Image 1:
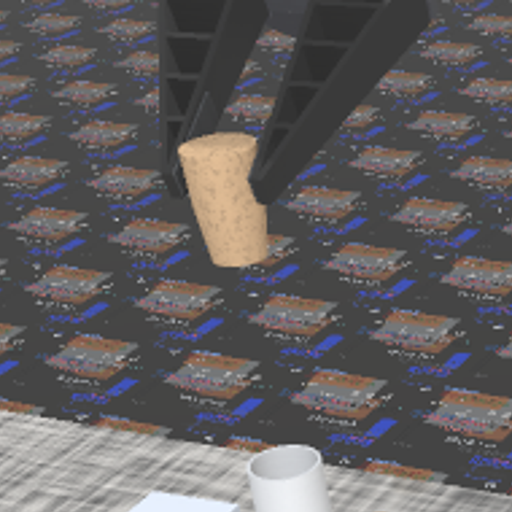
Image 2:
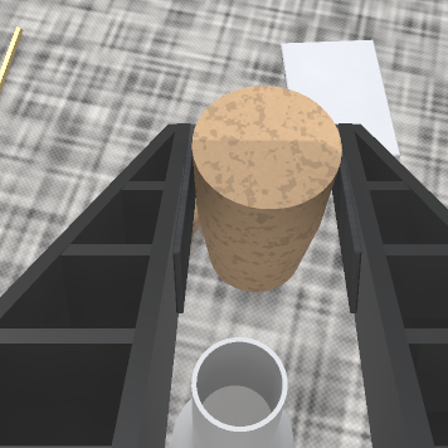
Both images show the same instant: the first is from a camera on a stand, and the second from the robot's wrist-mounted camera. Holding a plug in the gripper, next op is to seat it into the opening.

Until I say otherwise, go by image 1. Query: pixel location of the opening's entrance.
[283, 462]
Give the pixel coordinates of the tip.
[240, 255]
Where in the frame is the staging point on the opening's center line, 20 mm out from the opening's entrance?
[273, 413]
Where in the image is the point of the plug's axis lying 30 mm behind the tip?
[222, 168]
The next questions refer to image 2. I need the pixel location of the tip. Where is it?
[254, 249]
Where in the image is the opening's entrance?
[239, 382]
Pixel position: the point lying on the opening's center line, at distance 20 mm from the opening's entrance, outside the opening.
[242, 357]
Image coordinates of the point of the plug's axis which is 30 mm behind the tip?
[264, 169]
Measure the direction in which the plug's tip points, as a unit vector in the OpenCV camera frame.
[-0.05, 0.57, 0.82]
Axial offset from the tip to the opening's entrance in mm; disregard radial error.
79 mm
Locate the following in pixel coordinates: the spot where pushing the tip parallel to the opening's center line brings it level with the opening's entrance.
[239, 382]
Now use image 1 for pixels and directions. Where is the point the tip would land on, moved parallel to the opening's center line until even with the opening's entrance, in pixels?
[283, 463]
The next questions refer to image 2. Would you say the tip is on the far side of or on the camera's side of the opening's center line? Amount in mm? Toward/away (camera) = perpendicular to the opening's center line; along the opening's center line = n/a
0 mm
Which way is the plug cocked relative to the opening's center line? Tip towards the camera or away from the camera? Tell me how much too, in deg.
0°
